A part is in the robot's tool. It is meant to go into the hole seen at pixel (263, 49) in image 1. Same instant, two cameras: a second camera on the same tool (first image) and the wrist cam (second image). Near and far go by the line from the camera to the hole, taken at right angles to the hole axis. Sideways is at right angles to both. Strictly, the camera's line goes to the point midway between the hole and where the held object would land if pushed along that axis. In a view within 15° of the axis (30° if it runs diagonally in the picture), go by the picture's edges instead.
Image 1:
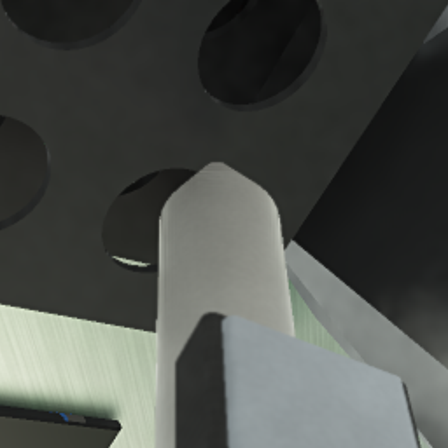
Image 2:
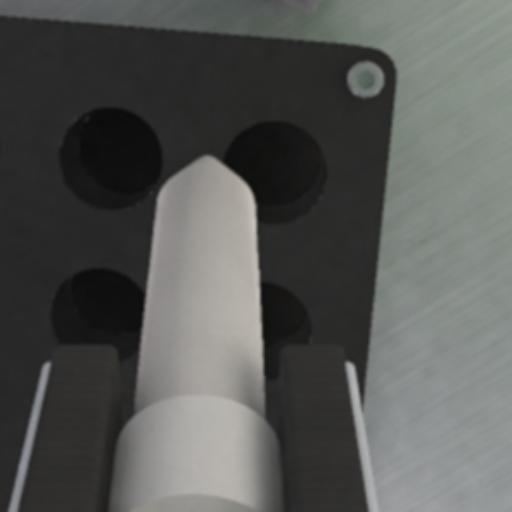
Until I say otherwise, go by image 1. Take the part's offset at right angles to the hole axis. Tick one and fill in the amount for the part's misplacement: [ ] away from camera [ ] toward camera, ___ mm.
Away from camera, 8.8 mm

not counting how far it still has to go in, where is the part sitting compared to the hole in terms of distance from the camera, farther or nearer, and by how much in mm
farther, 8.8 mm

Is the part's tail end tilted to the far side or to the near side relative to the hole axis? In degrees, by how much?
17 deg to the near side

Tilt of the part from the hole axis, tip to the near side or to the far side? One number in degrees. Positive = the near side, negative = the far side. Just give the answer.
-17

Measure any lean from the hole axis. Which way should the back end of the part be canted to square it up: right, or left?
It should be canted right.

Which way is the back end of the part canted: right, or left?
It's canted left.
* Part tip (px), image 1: (216, 174)
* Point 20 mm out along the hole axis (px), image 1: (329, 131)
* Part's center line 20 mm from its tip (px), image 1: (220, 253)
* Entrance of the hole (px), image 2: (110, 159)
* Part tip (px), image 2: (207, 165)
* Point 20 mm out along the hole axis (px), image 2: (91, 176)
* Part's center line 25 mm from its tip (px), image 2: (204, 248)
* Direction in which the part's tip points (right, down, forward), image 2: [0.00, -0.49, 0.87]
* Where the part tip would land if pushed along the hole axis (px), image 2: (208, 162)
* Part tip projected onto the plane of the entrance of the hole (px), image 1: (205, 158)

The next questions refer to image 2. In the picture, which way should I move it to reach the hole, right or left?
left

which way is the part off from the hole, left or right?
right

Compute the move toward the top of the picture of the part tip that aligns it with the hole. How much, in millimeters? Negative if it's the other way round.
0.5

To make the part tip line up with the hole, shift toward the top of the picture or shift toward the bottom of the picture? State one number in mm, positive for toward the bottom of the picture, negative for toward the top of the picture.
-0.5

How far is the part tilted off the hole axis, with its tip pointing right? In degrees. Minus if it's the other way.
-2

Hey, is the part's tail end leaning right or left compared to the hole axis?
Right
